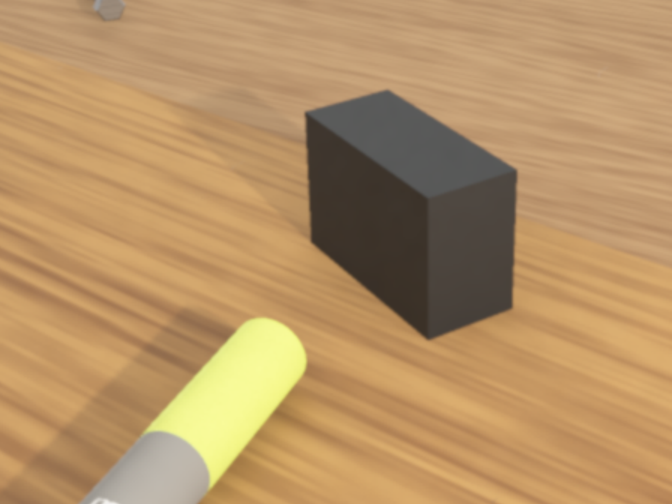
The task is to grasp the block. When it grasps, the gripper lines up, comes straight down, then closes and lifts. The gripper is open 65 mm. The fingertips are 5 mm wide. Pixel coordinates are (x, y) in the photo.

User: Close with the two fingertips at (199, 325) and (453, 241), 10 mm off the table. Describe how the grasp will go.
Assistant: A finger hits the block on the way in.
